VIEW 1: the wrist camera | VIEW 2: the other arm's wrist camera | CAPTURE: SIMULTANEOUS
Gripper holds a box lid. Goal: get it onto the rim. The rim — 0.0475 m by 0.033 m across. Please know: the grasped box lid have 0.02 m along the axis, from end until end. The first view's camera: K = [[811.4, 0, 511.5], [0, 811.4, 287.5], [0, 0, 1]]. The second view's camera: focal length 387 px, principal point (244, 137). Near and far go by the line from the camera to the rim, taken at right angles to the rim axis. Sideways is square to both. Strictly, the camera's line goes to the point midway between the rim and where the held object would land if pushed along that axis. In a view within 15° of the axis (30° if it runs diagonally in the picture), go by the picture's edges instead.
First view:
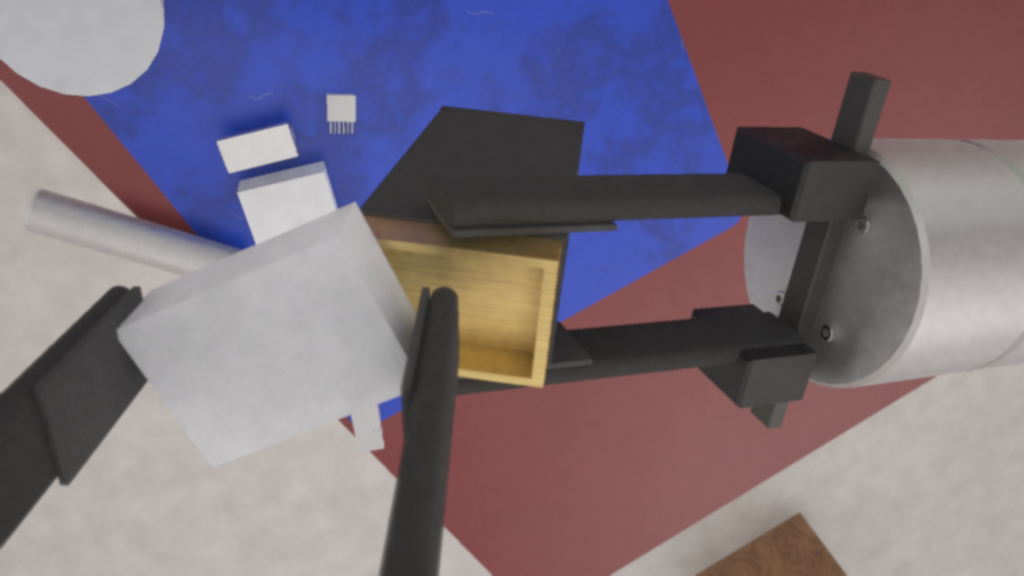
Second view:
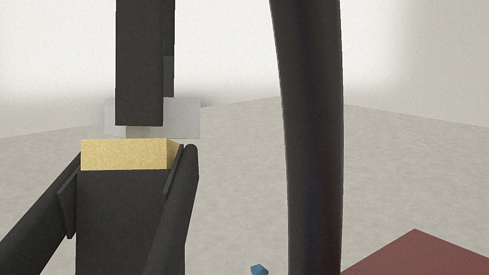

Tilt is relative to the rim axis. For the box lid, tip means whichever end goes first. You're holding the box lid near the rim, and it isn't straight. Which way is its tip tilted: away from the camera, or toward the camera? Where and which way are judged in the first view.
away

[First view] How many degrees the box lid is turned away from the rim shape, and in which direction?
28° counterclockwise

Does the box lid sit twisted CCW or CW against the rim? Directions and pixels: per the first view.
It sits twisted 28° CCW.

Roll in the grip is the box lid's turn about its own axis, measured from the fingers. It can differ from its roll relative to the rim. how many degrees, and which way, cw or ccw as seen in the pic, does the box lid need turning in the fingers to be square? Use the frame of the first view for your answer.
24° cw
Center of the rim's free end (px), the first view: (447, 313)
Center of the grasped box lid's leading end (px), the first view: (293, 315)
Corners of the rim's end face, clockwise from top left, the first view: (346, 234), (558, 261), (542, 387), (347, 360)
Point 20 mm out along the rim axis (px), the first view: (429, 358)
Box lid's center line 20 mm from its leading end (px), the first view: (271, 359)
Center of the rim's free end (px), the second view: (138, 142)
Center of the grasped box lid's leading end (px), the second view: (149, 136)
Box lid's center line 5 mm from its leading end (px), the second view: (149, 126)
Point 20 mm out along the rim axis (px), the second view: (138, 98)
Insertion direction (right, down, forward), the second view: [0.02, 1.00, -0.08]
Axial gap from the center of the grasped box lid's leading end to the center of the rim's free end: 5.7 mm
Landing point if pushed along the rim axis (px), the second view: (149, 146)
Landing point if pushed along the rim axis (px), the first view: (302, 303)
